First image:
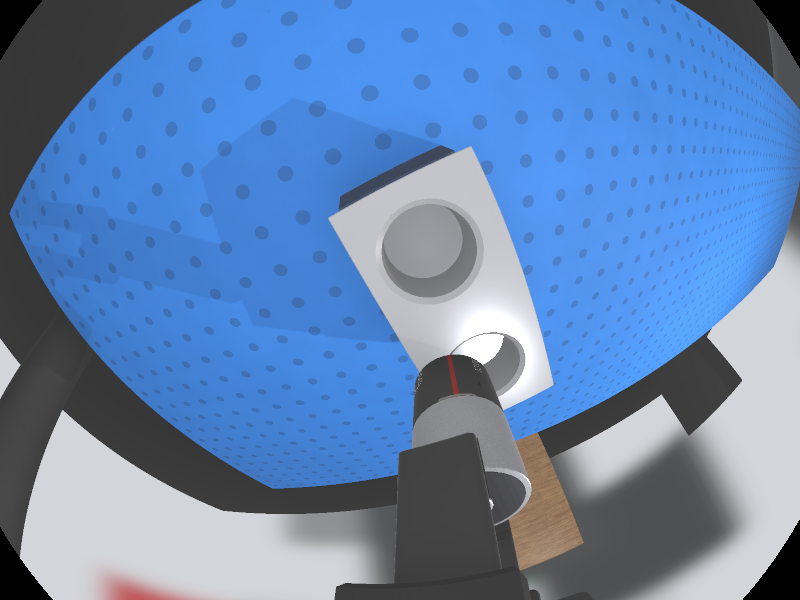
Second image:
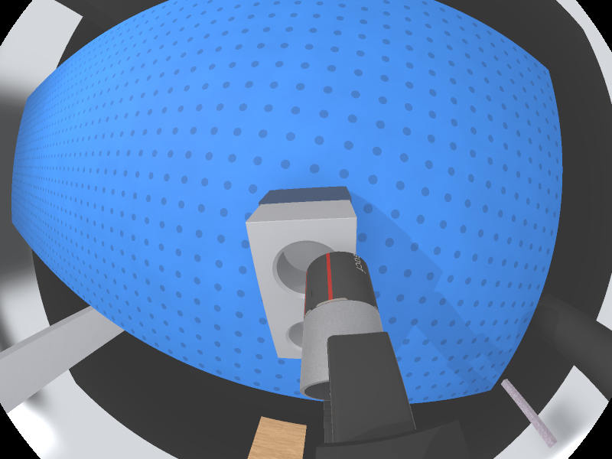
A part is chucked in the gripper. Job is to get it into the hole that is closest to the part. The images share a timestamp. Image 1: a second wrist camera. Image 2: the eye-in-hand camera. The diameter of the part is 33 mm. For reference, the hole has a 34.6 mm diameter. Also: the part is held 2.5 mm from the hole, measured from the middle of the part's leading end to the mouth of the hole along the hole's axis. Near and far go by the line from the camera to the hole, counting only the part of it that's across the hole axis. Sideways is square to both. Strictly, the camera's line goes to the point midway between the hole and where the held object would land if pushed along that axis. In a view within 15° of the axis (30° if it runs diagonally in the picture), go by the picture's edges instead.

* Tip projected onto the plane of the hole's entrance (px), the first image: [451, 384]
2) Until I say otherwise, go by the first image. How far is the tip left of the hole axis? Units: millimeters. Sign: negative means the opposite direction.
15.8
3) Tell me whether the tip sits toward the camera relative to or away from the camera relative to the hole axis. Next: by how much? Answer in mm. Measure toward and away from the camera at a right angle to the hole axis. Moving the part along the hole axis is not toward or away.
Away, 0.6 mm
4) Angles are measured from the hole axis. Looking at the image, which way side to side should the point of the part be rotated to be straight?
Left
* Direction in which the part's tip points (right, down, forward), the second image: [0.04, -0.52, 0.85]
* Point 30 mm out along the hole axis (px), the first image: [506, 418]
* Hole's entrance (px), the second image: [307, 272]
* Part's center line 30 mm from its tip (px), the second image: [341, 323]
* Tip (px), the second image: [337, 275]
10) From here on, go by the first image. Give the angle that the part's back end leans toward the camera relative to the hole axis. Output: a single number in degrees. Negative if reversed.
9
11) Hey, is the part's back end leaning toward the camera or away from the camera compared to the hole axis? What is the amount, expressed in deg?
Toward, 9°
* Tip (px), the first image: [452, 387]
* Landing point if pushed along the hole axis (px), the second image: [337, 272]
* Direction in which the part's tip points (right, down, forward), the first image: [0.07, -0.25, 0.97]
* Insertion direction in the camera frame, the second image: [0.08, -0.39, 0.92]
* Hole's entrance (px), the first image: [485, 370]
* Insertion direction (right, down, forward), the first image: [-0.02, -0.37, 0.93]
